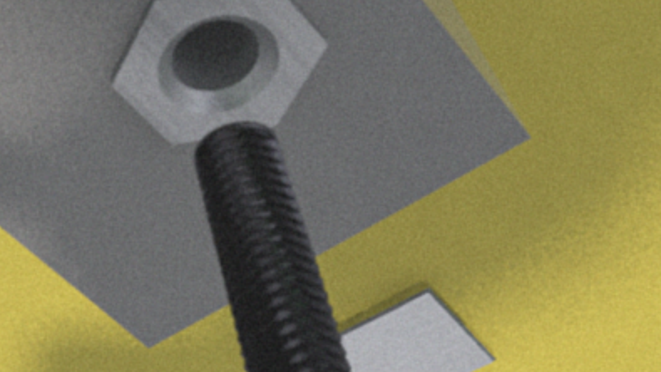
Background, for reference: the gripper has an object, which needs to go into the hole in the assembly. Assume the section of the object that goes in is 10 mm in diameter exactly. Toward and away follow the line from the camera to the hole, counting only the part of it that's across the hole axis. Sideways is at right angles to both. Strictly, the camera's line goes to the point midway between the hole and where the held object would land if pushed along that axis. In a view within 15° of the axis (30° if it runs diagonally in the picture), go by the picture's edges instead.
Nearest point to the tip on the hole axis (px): [242, 145]
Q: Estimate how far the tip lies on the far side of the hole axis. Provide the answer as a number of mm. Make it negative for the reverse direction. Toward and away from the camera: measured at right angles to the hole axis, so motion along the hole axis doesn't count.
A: 0.3
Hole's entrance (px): [218, 65]
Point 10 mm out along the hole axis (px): [233, 115]
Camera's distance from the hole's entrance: 16.1 cm
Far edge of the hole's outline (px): [227, 98]
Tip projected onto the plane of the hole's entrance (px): [211, 70]
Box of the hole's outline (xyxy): [173, 29, 262, 100]
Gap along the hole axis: 15.6 mm
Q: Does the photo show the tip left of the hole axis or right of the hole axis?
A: Left
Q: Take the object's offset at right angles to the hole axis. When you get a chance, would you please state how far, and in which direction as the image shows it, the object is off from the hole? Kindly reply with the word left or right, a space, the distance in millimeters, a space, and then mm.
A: left 0.9 mm
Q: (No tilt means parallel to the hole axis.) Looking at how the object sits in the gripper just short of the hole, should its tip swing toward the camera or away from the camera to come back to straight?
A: Its tip should swing 6° away from the camera.
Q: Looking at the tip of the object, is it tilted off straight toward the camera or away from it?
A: Toward
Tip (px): [235, 149]
